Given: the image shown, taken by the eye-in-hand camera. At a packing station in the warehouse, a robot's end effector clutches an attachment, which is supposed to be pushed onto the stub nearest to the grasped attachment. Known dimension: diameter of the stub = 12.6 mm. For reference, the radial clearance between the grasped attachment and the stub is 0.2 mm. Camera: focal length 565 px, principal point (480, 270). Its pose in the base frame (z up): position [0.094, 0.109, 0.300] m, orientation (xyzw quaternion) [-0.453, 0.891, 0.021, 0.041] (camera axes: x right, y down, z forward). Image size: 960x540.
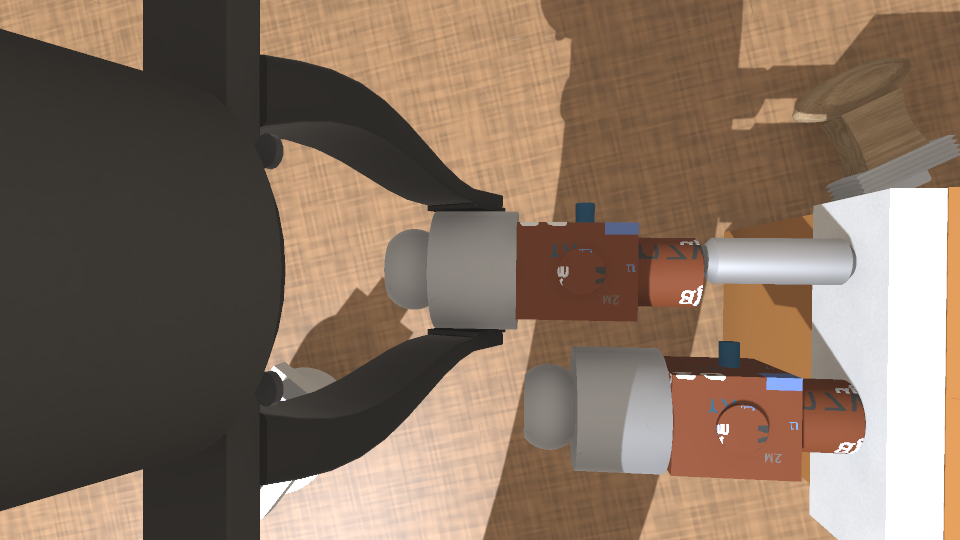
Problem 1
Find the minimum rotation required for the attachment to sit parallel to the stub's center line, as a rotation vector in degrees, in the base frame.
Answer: [0, 0, 0]
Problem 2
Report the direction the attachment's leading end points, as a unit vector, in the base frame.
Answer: [-0.60, -0.80, 0.00]
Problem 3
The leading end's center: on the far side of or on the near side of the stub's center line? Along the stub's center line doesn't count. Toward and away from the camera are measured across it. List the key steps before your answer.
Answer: Leading end at (694, 272), stub at (703, 260)
Gap along the axis ≈ 1.9 mm
Pushed straight on, it lands at (701, 272)
Its miss has a component of 2.3 px to the far side
Scale that way ≈ 1.08 px/mm
Offset = 2.3 / 1.08 = 2.1 mm
Final answer: Far side
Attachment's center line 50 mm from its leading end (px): (515, 270)
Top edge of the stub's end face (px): (704, 244)
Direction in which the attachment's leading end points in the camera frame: [1.00, 0.01, -0.09]
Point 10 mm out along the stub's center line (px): (666, 260)
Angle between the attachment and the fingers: 64°
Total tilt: 0°
